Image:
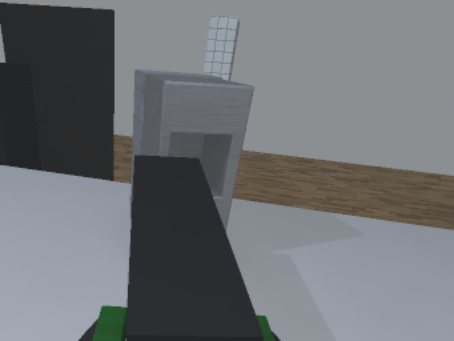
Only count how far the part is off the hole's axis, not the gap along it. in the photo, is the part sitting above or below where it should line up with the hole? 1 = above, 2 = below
2

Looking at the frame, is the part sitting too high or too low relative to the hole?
Too low

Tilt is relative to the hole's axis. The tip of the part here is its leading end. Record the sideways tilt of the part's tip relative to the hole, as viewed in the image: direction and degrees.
Right, 11°

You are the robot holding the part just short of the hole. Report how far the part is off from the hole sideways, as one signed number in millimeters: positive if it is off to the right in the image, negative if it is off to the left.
-24.9 mm

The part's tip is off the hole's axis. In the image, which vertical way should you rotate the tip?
Down

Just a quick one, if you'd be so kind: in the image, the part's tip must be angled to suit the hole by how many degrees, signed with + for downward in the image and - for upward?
+5°

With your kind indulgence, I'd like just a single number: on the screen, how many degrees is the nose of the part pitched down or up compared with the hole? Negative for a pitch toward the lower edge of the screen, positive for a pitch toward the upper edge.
+5°
